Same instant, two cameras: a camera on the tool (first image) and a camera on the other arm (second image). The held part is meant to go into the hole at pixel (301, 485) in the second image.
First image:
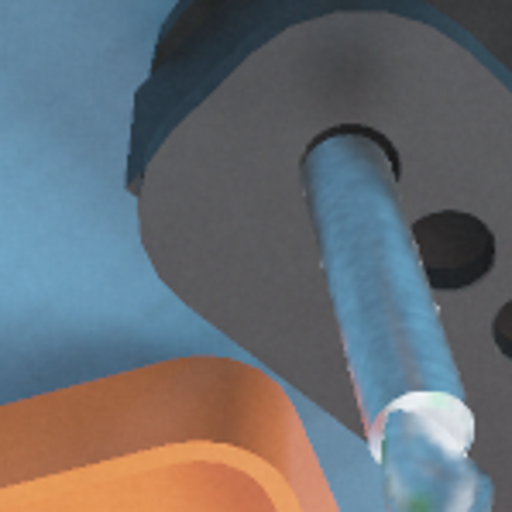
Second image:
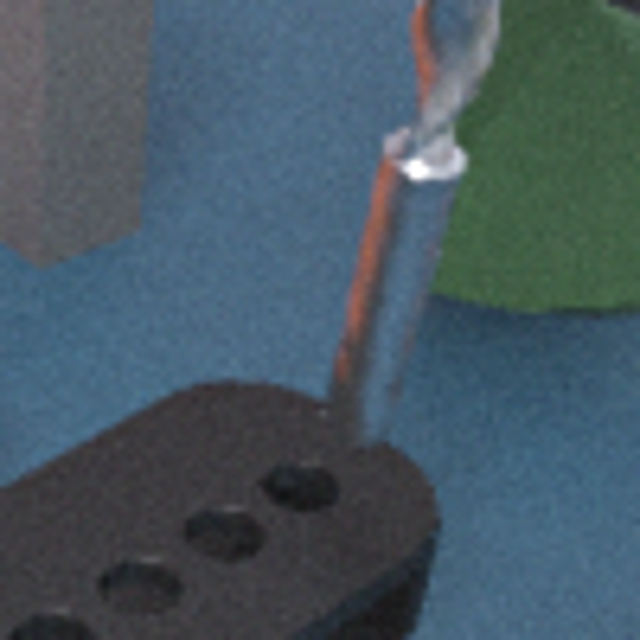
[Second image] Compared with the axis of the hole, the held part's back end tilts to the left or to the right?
right
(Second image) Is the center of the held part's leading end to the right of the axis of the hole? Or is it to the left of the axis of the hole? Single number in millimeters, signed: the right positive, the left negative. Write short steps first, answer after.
Leading end at (354, 427), hole at (301, 485)
Gap along the axis ≈ 7.8 mm
Pushed straight in, it lands at (344, 484)
Its miss has a component of 42.4 px to the right
Scale that way ≈ 9.51 px/mm
Offset = 42.4 / 9.51 = 4.5 mm
=> +4.5
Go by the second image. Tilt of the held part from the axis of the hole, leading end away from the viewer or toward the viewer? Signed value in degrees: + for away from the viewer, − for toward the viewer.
+7
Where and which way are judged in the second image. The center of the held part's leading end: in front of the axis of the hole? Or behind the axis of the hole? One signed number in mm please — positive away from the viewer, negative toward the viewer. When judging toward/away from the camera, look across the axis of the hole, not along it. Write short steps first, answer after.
The second image: leading end at (354, 427), hole at (301, 485)
The first image: leading end at (344, 171), hole at (350, 169)
Let g be the gap along the axis, d the offset away from the second image's camera, and s the offset to the right in the second image
s ≈ 4.5 mm
In the second image it looks 6.9 mm out along the axis: 0.78 g + 0.63 d - 0.01 s = 6.9
In the first image it looks -0.5 mm across the axis (right is positive): -0.98 d + 0.19 s = -0.5
Solving: g = 7.8 mm, d = 1.4 mm
=> +1.4
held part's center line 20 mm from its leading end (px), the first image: (384, 307)
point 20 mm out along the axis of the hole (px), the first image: (354, 307)
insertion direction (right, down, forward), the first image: [-0.04, -0.72, 0.70]
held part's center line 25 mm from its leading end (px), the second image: (401, 244)
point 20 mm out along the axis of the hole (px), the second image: (324, 331)
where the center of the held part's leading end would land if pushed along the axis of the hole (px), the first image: (343, 121)
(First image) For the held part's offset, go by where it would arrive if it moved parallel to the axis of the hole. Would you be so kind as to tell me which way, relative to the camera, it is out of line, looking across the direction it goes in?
Toward the camera
